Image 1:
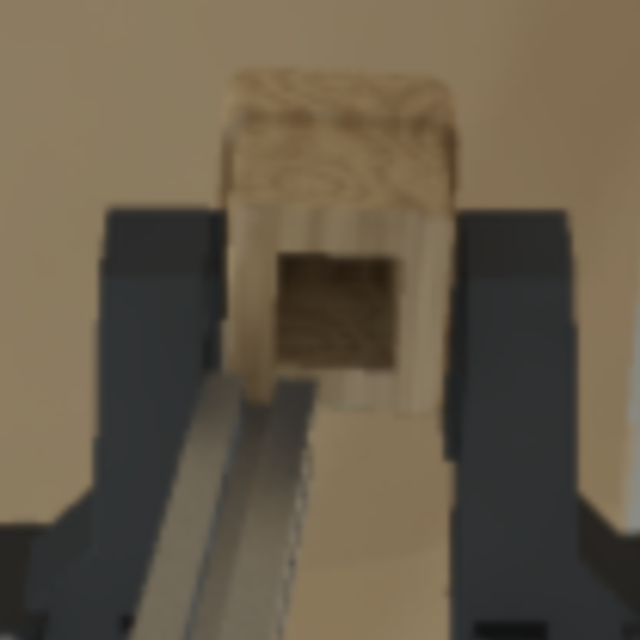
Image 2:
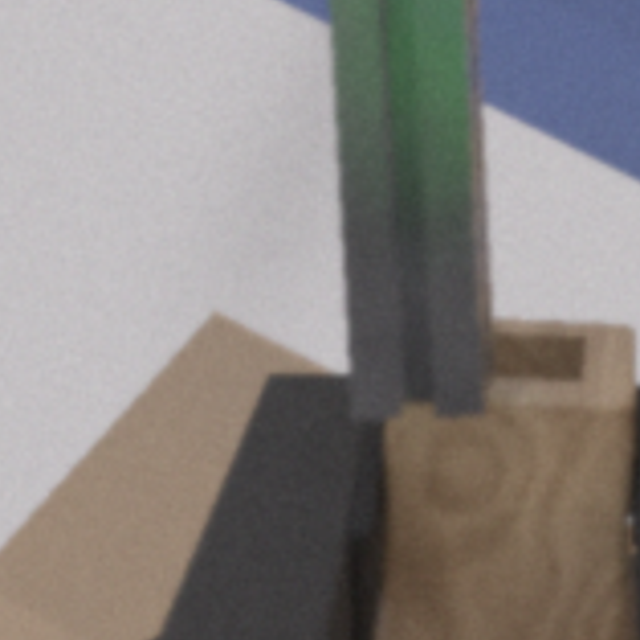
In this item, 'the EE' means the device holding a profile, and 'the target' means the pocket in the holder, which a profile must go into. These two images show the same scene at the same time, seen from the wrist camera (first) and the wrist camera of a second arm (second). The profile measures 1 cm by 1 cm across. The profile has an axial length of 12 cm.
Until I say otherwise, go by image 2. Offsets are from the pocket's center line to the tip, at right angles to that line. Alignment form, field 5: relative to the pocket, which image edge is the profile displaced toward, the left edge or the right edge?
Left edge
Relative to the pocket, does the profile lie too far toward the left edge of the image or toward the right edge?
It lies too far toward the left edge.
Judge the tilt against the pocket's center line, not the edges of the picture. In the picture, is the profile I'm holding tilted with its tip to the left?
No
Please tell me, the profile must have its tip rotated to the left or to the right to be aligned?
To the left.
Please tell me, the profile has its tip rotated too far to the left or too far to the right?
Too far to the right.
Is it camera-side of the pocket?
Yes.
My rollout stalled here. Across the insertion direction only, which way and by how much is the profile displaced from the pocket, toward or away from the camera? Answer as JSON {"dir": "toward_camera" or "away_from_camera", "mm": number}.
{"dir": "toward_camera", "mm": 10.6}
